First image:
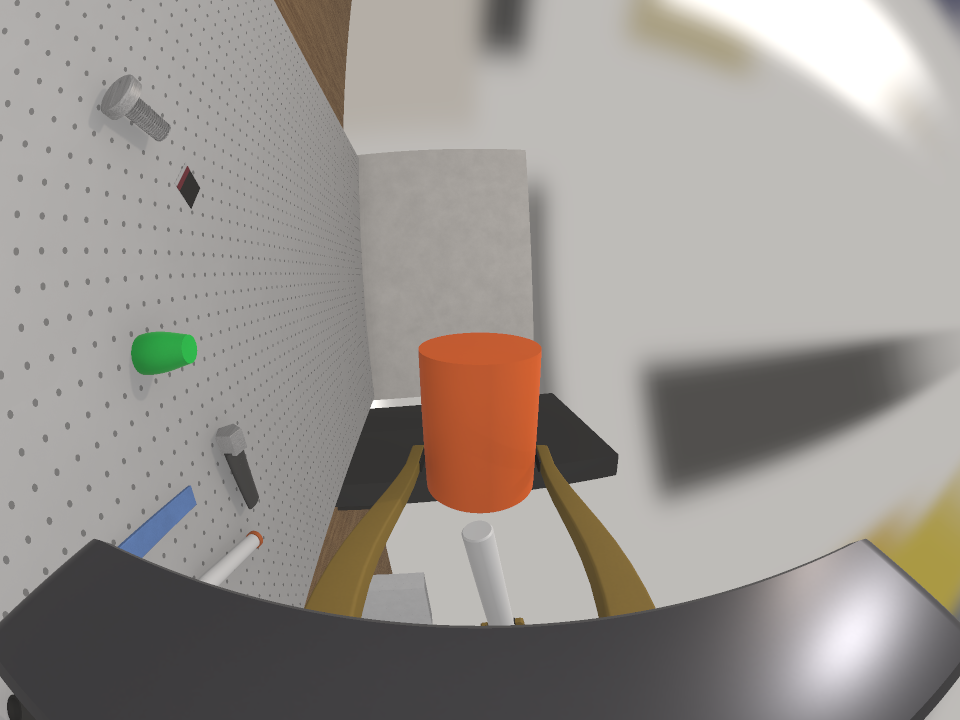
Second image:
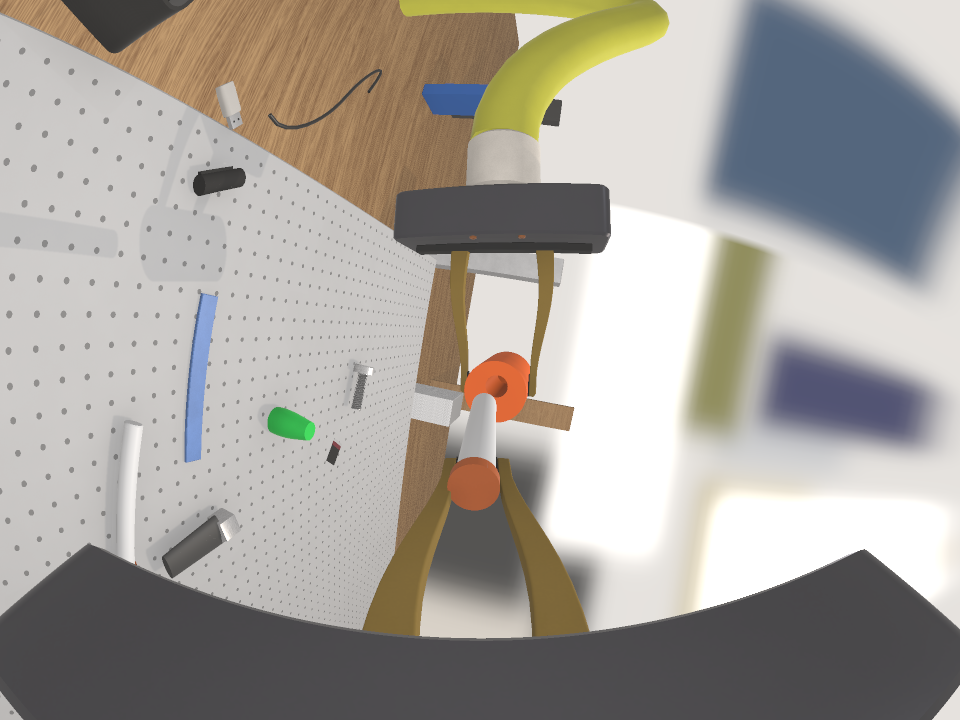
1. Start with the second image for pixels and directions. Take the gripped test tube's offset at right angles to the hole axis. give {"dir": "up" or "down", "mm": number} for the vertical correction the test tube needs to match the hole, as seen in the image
{"dir": "up", "mm": 6}

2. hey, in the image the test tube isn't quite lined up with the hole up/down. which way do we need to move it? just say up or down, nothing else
up

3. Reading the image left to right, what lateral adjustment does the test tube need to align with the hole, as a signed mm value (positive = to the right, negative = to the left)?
+3 mm

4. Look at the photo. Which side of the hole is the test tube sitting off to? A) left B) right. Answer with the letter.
A

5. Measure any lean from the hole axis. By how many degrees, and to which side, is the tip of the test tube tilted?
10° to the left

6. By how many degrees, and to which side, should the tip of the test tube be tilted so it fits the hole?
10° to the right

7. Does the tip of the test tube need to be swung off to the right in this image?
Yes.
